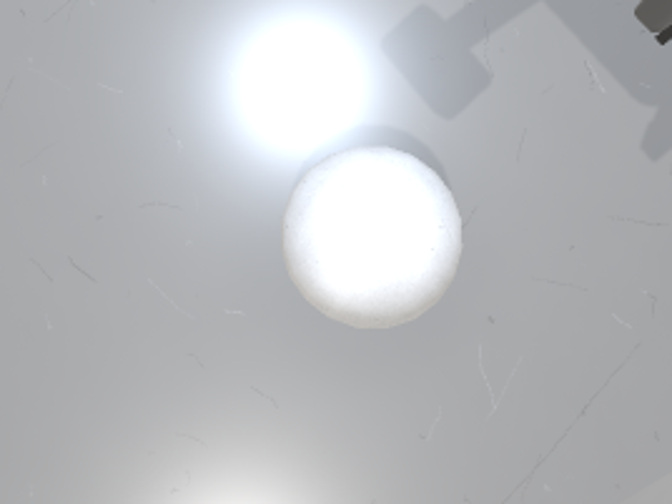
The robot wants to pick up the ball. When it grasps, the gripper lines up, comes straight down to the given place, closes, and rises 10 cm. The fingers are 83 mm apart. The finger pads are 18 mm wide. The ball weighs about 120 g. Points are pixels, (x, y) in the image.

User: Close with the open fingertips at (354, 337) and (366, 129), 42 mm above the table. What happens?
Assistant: It's held firmly, and lifts cleanly.
